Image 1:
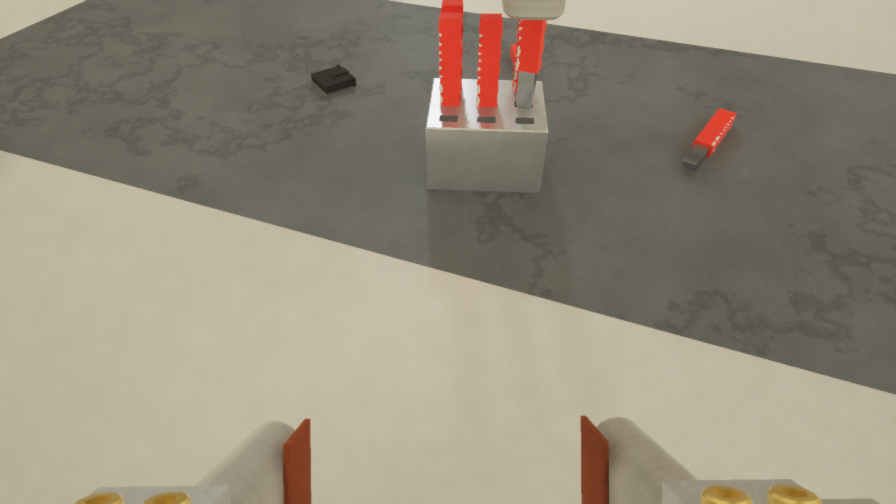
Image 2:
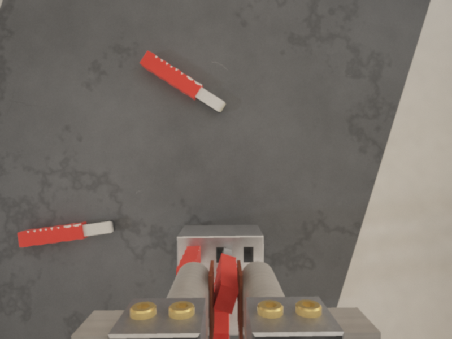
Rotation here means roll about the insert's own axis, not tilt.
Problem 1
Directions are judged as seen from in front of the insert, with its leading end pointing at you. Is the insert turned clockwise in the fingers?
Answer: No
